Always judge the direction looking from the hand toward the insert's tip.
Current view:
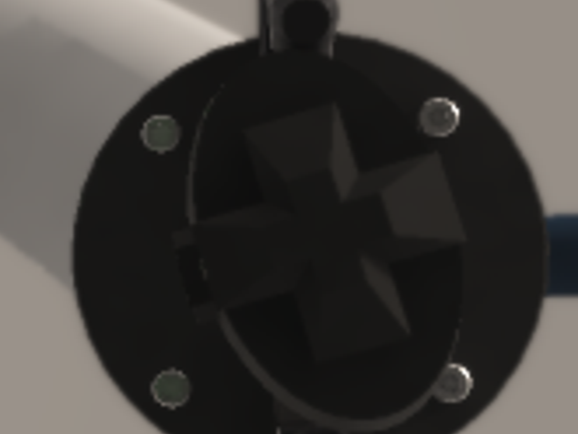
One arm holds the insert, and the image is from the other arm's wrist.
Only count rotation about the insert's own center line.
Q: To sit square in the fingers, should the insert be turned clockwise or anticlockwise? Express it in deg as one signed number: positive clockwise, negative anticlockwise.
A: -15
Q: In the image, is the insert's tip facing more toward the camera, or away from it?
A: Toward
